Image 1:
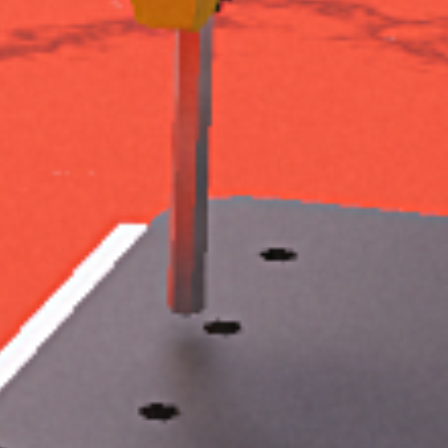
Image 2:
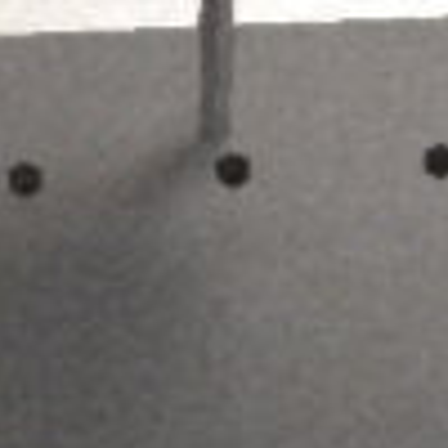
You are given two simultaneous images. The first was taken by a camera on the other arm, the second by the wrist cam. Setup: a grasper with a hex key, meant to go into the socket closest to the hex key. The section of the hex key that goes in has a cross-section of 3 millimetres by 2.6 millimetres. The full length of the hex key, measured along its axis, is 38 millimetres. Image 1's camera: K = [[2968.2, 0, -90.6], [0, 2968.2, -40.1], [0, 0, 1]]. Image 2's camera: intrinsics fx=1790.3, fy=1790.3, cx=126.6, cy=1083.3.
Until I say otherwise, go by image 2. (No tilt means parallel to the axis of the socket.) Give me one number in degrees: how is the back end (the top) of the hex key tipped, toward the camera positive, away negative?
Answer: +2.1°

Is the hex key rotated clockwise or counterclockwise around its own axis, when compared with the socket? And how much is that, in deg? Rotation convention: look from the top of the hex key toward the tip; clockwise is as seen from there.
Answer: Hard to tell from this view: somewhere between 25.0 degrees clockwise and 5.0 degrees counterclockwise. A closer look or another angle would help.

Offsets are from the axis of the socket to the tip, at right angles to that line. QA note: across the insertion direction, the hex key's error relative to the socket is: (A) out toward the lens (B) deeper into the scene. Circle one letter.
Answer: B

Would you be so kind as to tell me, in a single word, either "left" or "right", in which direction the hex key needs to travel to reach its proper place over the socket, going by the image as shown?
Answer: right

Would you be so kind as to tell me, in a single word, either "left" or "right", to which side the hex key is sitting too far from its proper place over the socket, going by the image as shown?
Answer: left

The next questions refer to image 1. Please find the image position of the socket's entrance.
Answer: (223, 328)

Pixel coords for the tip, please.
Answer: (185, 309)

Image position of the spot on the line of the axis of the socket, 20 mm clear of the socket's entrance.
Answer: (225, 82)

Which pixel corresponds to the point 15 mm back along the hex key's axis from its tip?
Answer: (191, 127)

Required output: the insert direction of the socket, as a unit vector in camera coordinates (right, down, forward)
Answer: [0.02, 0.97, 0.25]

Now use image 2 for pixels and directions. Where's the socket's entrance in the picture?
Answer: (233, 170)

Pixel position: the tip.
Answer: (213, 129)

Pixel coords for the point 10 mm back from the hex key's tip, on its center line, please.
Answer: (215, 62)

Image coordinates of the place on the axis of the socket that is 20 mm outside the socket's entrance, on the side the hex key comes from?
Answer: (249, 26)

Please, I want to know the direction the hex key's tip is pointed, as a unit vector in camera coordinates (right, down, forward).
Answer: [0.03, -0.02, 1.00]

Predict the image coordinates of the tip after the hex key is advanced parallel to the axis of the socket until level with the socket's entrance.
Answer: (212, 141)

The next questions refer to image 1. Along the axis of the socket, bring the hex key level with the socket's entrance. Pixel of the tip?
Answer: (185, 331)
